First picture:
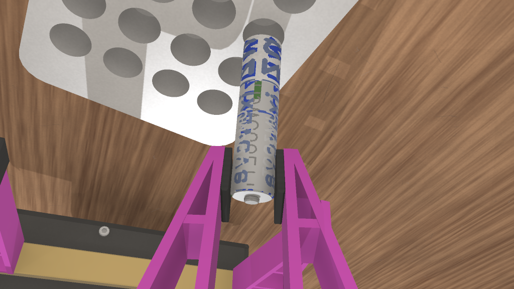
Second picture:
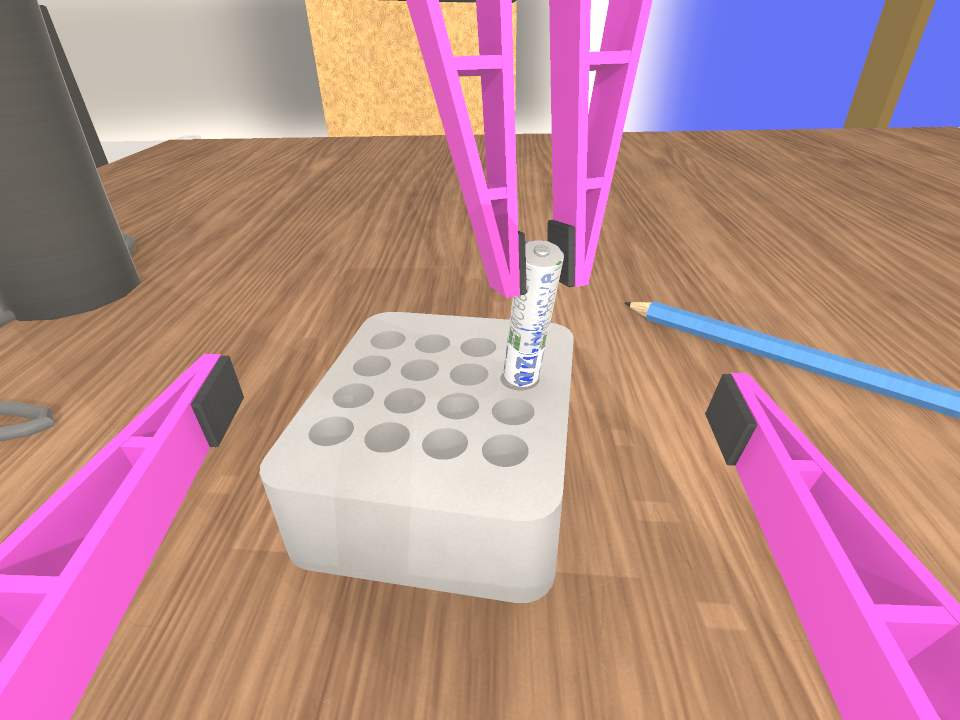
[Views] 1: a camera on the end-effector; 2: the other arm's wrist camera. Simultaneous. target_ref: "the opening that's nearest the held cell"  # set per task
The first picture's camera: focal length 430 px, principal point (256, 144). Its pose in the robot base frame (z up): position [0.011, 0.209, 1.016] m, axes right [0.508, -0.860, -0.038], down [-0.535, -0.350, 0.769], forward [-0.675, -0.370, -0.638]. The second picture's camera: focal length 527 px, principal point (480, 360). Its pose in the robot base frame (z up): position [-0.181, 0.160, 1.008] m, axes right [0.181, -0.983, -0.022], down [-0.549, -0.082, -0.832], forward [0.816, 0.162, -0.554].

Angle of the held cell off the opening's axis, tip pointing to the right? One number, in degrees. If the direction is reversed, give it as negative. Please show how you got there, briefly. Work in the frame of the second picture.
Tip at (521, 373)
30 mm back along its center line: (533, 297)
If it were straight, that would be at (523, 280)
The difference has a component of 10.5 px to the right
At about 3.91 px/mm, that's 10.5 / 3.91 = 2.7 mm
Its rear end leans asin(2.7 / 30) = 5° that way, so its tip points to the left
Answer: -5

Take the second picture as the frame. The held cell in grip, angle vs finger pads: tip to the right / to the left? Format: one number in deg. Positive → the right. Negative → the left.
2

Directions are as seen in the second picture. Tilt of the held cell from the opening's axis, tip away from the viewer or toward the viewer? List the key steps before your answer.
If it were straight, the held cell would be seen about 55° from end-on
It's seen about 40° from end-on
Its rear end leans 55 - 40 = 15° toward the viewer, so its tip points away from the viewer
Answer: Away

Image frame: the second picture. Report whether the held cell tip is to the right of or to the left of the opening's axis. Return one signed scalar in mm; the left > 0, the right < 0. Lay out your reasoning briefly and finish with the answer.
Tip at (521, 373), opening at (519, 378)
Gap along the axis ≈ 2.6 mm
Pushed straight in, it lands at (521, 380)
Its miss has a component of 1.2 px to the right
Scale that way ≈ 3.37 px/mm
Offset = 1.2 / 3.37 = 0.4 mm
Answer: -0.4
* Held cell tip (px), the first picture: (262, 45)
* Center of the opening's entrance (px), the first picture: (263, 36)
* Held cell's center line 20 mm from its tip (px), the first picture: (258, 108)
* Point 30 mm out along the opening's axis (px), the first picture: (259, 113)
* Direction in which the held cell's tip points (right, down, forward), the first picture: [0.06, -0.91, 0.40]
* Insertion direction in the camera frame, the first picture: [0.04, -0.77, 0.64]
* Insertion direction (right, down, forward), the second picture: [0.02, 0.83, 0.55]
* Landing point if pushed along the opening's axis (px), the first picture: (263, 39)

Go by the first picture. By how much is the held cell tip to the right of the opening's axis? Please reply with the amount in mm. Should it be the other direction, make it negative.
-0.1

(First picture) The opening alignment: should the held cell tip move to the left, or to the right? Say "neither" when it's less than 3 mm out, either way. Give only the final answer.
neither
